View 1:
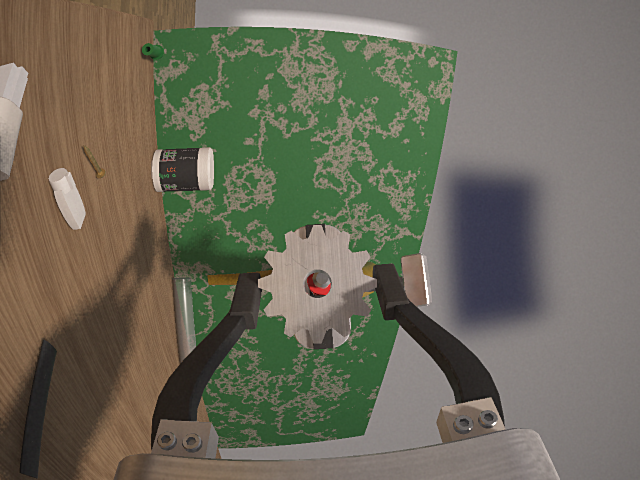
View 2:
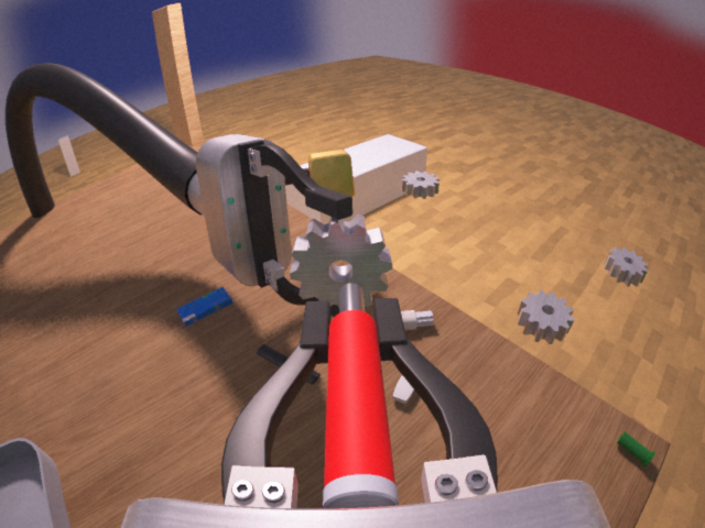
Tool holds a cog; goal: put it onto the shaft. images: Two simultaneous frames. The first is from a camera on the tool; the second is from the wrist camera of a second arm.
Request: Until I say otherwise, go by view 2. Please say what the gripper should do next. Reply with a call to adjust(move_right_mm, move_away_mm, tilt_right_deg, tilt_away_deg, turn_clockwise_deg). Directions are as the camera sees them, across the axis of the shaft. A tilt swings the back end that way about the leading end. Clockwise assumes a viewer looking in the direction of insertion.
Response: adjust(4.8, -2.9, 0, 0, 0)
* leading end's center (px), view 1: (317, 285)
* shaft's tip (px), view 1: (322, 278)
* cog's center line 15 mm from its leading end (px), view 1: (317, 283)
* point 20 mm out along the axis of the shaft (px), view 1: (322, 275)
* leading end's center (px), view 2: (341, 271)
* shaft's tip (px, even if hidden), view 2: (351, 291)
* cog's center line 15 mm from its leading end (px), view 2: (341, 258)
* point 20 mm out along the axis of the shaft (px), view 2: (350, 269)
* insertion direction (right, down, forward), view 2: [0.02, 0.47, -0.88]
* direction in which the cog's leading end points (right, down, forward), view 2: [0.02, 0.46, -0.89]
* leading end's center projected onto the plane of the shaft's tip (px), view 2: (340, 296)
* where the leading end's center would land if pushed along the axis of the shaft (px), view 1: (317, 287)
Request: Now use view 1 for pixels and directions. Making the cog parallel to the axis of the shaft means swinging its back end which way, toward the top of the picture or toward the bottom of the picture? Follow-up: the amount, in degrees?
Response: 0°
